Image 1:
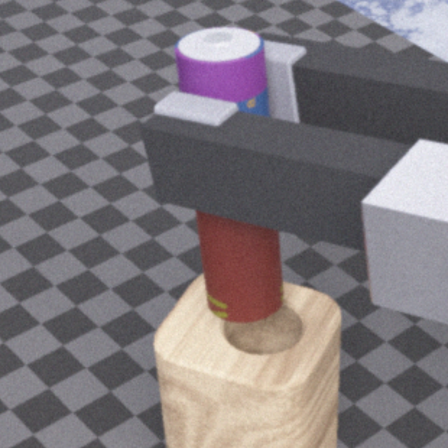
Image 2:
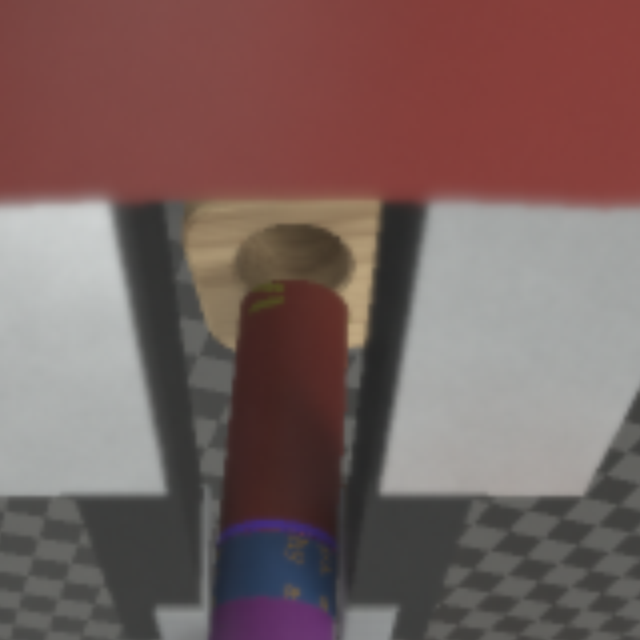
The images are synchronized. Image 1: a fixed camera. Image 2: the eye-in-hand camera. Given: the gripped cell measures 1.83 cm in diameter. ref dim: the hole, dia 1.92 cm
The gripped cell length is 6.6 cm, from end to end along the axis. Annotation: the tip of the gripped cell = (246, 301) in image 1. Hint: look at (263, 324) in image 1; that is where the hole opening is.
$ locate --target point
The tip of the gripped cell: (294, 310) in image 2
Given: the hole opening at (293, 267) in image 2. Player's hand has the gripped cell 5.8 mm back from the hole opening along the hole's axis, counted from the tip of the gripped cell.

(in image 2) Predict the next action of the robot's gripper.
Tilt the gripped cell's back end 4° to the right and 6° nearer to the camera, pivoting on its tip. Move the gripped cell 4.5 mm nearer to the camera. Then slide it straight in.
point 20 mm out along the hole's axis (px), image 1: (261, 261)
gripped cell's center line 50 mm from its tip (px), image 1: (226, 110)
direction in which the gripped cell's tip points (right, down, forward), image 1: [0.01, 0.80, 0.60]
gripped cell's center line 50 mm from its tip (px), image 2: (274, 583)
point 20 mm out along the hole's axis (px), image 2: (293, 357)
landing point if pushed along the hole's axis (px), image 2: (294, 285)
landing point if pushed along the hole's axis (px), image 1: (246, 318)
